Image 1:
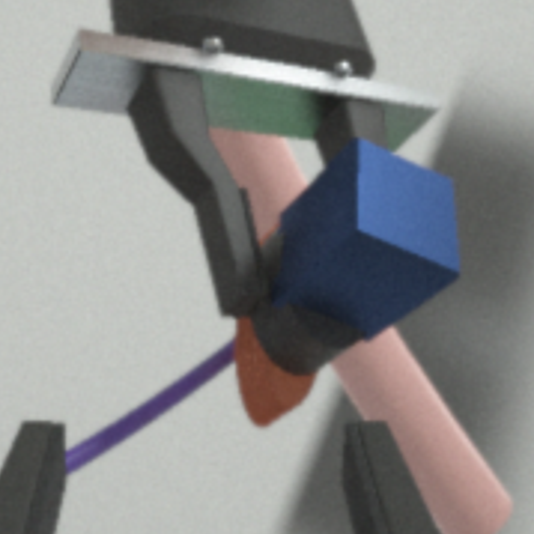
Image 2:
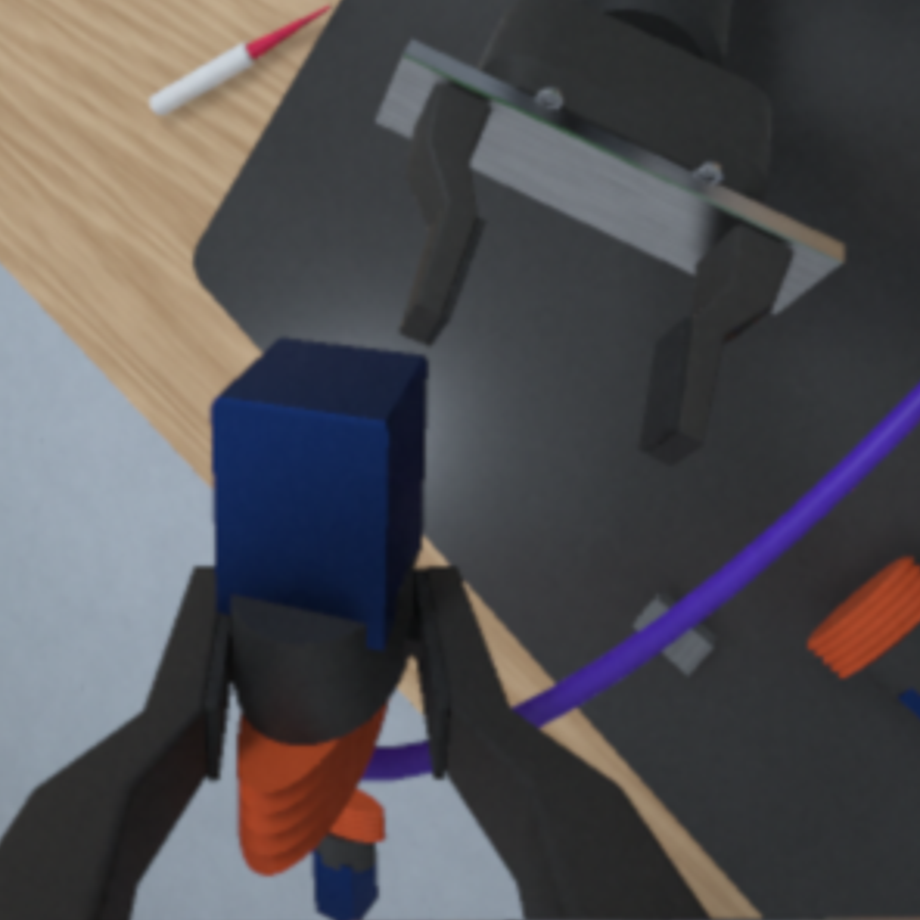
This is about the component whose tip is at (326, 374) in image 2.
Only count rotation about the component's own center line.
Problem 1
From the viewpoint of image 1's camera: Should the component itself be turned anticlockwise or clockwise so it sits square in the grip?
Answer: Anticlockwise
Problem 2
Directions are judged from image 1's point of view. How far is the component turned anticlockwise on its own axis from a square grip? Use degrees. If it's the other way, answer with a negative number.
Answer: -19
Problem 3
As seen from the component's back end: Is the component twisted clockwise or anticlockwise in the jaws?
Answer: Anticlockwise
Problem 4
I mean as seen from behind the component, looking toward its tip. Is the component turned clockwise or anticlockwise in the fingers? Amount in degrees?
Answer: 19 degrees anticlockwise
